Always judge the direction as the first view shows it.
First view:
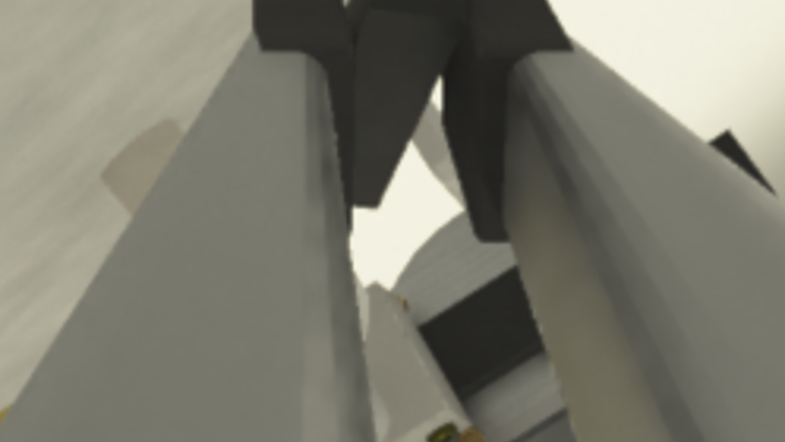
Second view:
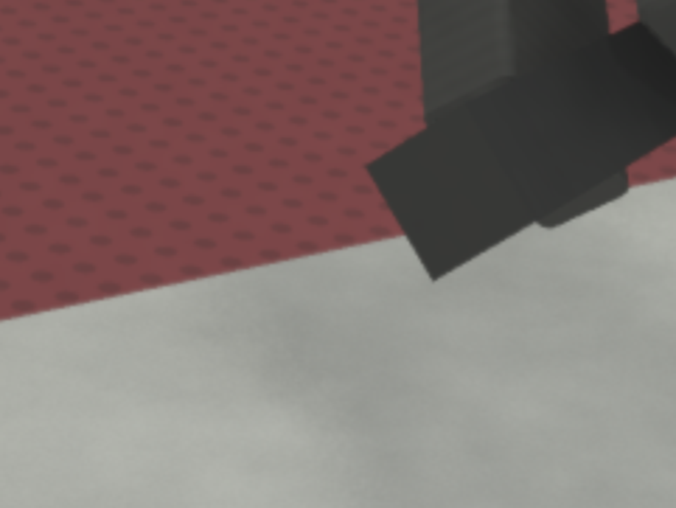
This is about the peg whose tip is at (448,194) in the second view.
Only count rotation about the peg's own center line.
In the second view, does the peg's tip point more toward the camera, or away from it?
toward
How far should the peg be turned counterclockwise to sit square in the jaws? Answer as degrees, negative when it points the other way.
5
